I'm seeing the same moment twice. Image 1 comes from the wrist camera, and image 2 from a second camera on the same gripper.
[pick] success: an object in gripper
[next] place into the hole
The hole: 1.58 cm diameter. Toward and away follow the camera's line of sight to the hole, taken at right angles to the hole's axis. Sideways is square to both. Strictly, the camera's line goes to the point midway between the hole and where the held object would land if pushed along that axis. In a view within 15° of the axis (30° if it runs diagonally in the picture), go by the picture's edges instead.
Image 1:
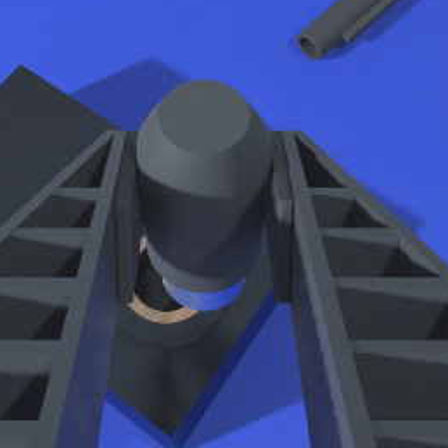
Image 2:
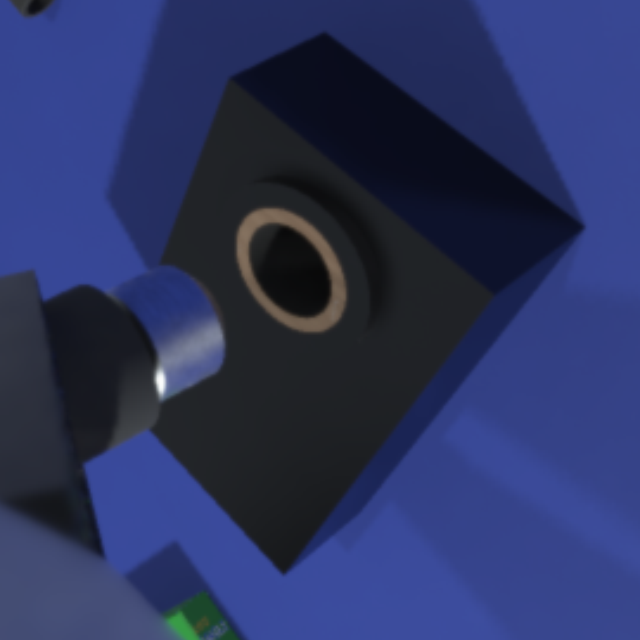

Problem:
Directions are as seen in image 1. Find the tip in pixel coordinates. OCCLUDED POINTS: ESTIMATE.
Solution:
[204, 275]
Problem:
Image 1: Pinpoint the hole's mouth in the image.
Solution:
[167, 275]
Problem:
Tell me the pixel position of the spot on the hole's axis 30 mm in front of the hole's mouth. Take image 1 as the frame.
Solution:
[158, 220]
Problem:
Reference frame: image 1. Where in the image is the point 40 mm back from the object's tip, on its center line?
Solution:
[204, 153]
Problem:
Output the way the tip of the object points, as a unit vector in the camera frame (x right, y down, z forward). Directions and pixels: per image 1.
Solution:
[0.00, 0.67, 0.75]
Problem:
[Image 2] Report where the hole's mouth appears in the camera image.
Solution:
[288, 270]
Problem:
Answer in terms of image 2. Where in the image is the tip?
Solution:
[197, 313]
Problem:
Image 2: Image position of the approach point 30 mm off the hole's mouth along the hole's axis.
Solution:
[146, 360]
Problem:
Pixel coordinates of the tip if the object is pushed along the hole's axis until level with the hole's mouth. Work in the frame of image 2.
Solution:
[333, 229]
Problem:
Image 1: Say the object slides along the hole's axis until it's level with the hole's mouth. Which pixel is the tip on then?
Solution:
[206, 320]
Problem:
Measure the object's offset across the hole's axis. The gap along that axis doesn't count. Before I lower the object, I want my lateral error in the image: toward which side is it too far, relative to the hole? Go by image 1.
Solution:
The right.
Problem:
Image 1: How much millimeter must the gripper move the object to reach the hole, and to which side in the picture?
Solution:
7.2 mm to the left
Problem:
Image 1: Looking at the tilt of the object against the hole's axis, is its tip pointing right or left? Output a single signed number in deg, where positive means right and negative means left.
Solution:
-2
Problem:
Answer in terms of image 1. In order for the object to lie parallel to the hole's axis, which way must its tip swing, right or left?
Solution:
Right
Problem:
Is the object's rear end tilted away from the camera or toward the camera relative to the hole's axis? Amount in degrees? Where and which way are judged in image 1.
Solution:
Away, 6 degrees
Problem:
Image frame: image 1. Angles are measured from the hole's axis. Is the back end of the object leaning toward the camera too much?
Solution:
No
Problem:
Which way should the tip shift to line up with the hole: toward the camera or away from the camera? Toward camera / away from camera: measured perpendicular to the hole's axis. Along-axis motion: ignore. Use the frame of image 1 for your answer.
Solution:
Away
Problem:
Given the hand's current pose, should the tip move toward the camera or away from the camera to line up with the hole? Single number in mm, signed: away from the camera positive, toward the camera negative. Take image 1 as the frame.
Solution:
+10.7
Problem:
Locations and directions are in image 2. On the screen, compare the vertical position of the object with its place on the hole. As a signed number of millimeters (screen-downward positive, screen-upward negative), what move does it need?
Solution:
+1.7 mm
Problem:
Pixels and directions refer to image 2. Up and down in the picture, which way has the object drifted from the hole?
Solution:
Up
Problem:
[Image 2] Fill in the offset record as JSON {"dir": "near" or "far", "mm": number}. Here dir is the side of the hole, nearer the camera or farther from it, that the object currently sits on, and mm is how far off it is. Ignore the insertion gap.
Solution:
{"dir": "near", "mm": 12.8}
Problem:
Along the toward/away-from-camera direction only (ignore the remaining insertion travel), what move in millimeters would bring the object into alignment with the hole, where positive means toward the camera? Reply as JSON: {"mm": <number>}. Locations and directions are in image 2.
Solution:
{"mm": -12.8}
